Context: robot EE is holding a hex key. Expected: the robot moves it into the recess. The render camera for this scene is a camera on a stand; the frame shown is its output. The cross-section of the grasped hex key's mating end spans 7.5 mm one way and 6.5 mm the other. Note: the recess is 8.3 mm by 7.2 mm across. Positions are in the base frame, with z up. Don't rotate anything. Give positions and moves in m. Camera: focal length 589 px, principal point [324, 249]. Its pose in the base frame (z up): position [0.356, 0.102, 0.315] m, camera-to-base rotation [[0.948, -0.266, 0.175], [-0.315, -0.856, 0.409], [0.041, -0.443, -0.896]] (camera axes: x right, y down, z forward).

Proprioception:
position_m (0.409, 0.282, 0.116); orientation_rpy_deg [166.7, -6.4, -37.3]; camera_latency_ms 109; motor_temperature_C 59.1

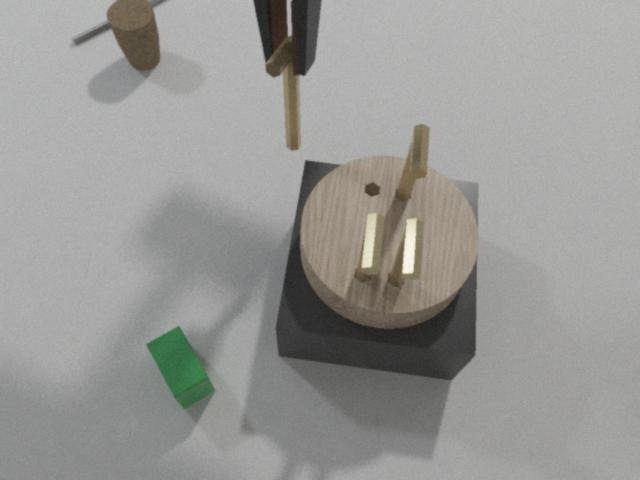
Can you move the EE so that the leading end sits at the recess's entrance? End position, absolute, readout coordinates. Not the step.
(0.439, 0.249, 0.113)
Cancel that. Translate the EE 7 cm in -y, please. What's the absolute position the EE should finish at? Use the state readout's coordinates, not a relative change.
(0.409, 0.212, 0.116)
